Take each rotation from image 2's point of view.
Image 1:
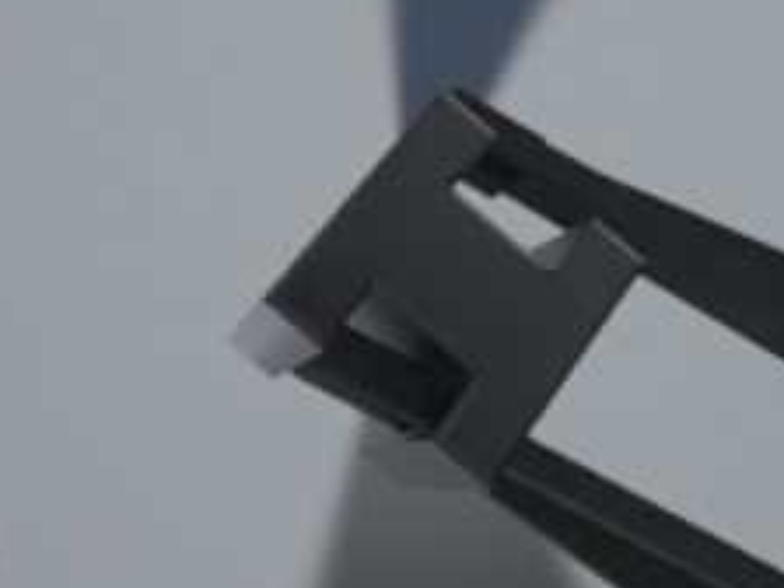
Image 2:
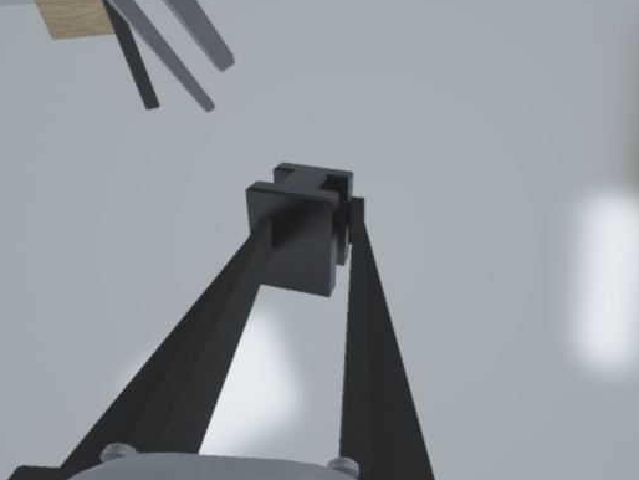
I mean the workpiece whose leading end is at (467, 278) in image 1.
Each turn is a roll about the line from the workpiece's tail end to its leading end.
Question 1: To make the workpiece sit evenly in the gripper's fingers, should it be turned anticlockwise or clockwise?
anticlockwise
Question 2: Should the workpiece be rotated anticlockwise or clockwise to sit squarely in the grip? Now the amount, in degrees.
anticlockwise, 11.7°
